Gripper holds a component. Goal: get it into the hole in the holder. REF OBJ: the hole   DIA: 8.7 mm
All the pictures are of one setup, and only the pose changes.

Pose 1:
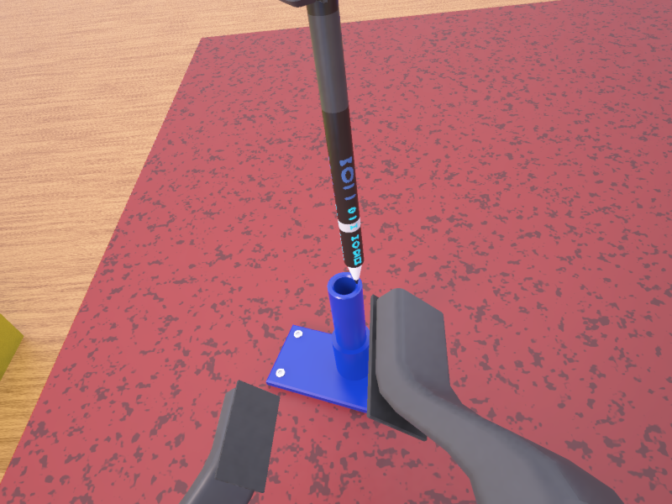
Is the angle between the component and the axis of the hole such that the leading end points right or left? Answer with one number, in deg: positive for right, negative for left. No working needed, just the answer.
1
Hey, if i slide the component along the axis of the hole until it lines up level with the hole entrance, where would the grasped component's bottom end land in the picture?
[356, 283]

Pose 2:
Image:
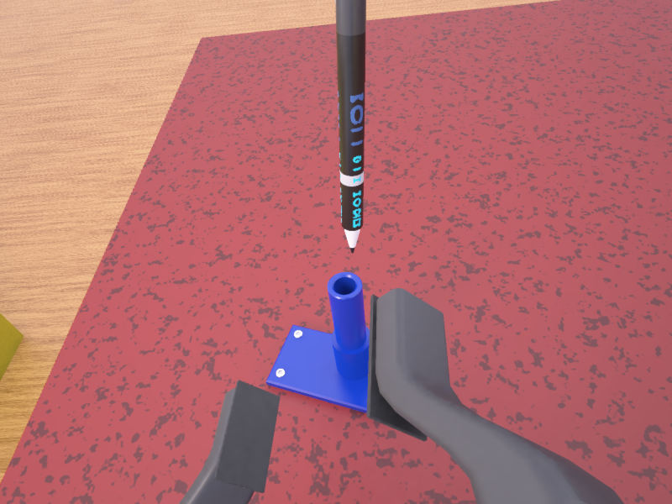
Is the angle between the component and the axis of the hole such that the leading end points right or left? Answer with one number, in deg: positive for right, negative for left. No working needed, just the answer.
-4
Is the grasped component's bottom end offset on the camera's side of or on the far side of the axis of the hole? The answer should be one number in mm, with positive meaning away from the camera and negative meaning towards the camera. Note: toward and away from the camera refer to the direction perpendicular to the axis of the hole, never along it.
0.3
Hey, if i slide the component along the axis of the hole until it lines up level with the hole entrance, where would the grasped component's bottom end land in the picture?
[355, 282]

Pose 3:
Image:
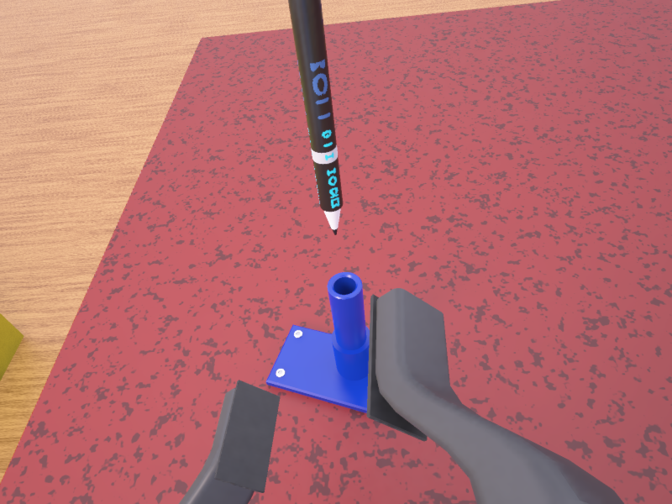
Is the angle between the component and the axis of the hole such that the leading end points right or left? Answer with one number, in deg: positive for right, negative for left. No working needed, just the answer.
0
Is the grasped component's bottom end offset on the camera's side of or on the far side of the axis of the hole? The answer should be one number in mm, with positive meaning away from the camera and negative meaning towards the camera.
-1.6
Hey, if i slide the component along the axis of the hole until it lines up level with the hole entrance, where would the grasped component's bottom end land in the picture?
[342, 288]
